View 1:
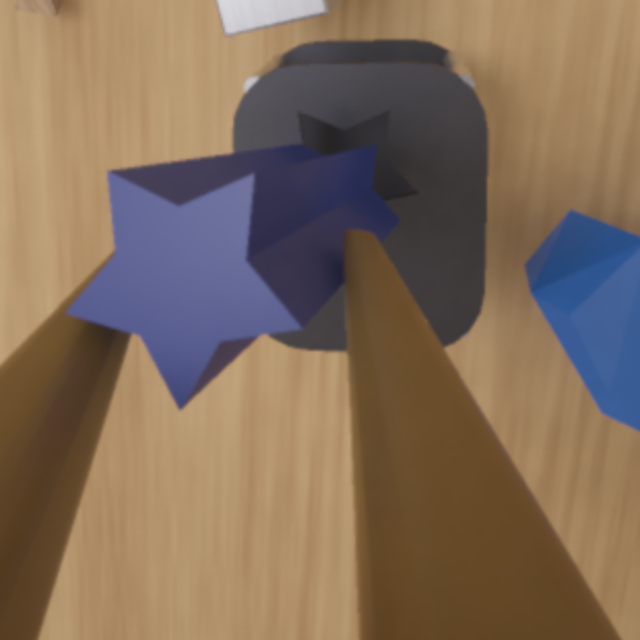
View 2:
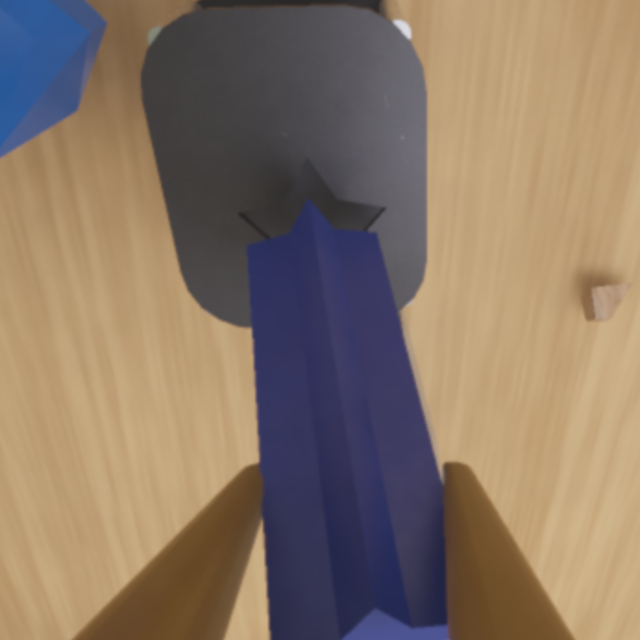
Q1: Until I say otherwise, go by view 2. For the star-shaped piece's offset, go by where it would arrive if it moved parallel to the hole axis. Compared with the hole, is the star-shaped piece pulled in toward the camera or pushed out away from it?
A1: Pulled in
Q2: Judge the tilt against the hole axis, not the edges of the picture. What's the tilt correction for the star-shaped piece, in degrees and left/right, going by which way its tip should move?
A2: 9° right
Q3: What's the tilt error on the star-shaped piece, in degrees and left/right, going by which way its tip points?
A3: 9° left
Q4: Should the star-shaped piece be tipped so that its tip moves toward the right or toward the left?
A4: Its tip should move toward the right.
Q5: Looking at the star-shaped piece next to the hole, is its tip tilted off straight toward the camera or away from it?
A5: Its tip is tilted off toward the camera.
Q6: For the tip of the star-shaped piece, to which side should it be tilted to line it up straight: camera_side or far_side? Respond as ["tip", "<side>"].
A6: ["tip", "far_side"]
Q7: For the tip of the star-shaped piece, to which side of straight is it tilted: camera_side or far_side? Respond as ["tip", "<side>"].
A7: ["tip", "camera_side"]
